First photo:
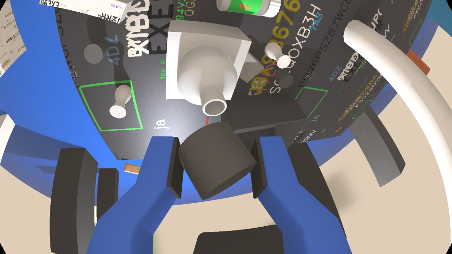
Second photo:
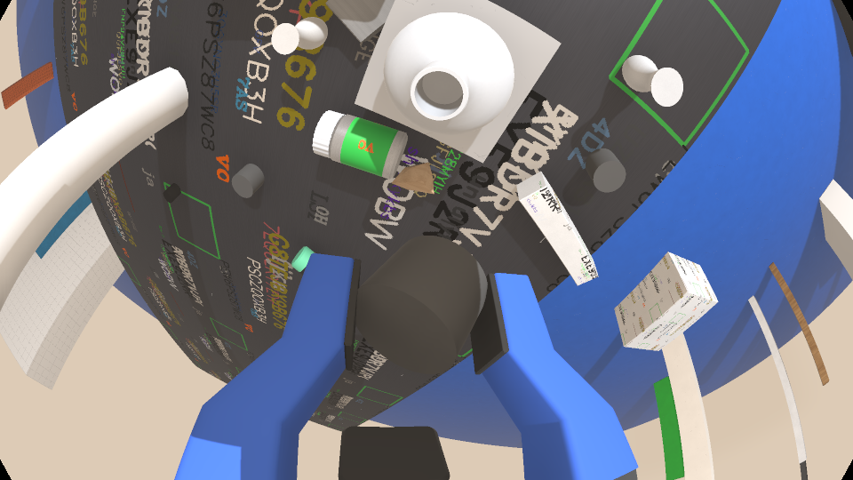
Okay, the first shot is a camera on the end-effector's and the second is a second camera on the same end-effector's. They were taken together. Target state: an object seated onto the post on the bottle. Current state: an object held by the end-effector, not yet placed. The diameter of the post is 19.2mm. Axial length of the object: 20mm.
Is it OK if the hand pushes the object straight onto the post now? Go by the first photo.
Not yet. Tilt the object's back end 19° left and 8° towards the camera, pivoting on its leading end. Shift the object 9.9 mm right and 32.1 mm away from the camera. Then slide it straight on.
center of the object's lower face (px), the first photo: [204, 142]
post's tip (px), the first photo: [214, 108]
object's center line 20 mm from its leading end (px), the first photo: [230, 182]
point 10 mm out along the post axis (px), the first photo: [217, 118]
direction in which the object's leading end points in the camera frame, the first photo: [-0.55, -0.73, 0.40]
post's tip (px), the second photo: [438, 94]
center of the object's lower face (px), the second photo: [440, 279]
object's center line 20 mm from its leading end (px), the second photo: [399, 333]
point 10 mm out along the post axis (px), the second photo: [434, 102]
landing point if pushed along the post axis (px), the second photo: [454, 181]
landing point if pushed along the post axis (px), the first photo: [193, 77]
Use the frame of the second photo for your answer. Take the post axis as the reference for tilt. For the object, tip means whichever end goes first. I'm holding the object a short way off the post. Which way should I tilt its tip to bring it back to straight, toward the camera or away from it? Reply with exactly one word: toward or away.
toward
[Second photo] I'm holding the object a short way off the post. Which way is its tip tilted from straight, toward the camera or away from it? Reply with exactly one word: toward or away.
away
